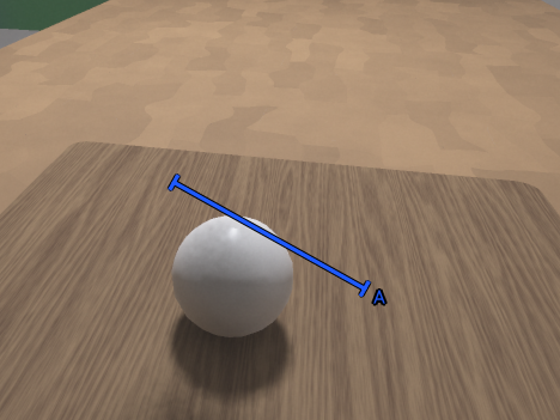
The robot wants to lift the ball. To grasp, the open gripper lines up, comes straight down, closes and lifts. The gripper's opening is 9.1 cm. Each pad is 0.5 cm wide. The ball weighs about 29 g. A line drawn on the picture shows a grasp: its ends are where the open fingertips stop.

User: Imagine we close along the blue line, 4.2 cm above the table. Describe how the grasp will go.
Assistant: It slips out of the fingers as they lift.
